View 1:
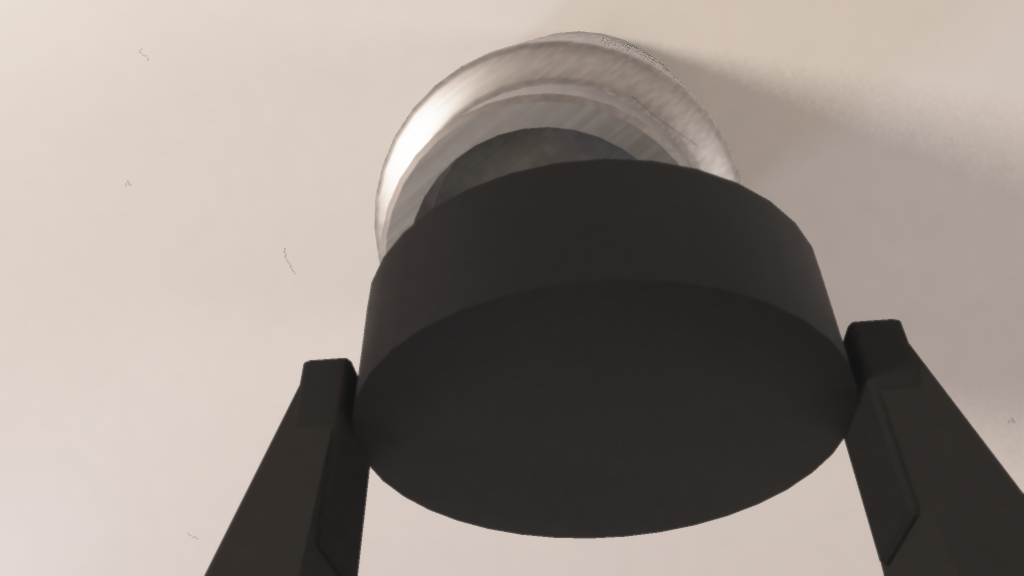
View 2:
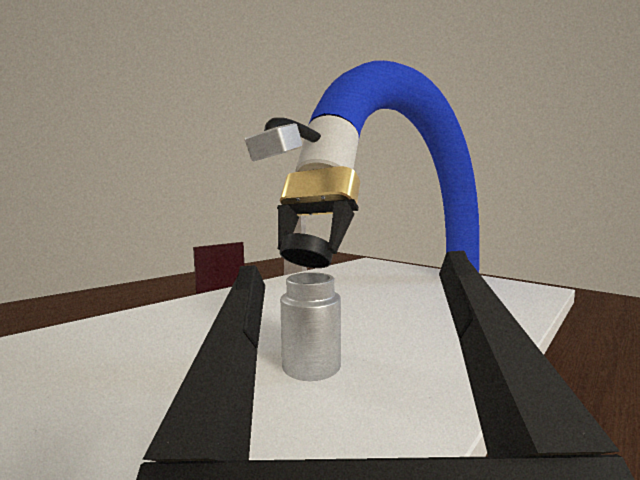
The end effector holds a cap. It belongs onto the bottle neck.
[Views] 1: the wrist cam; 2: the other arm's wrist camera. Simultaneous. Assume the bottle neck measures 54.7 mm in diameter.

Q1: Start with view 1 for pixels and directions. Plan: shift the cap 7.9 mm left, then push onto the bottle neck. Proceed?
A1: No. Swing the cap's rear end 10.4° left and 31.7° towards the camera, pivoting on its leading end. Then make that move, and guide it straight on.
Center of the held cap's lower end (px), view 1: (591, 324)
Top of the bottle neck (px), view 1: (546, 268)
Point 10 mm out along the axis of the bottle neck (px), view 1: (540, 288)
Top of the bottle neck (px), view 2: (310, 277)
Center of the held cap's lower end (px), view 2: (305, 258)
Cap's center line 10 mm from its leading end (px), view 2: (307, 250)
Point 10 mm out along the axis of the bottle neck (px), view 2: (310, 269)
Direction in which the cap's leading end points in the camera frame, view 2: [-0.19, 0.90, -0.40]
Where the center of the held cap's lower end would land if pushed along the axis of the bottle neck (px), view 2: (305, 276)
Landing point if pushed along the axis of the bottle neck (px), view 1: (594, 279)
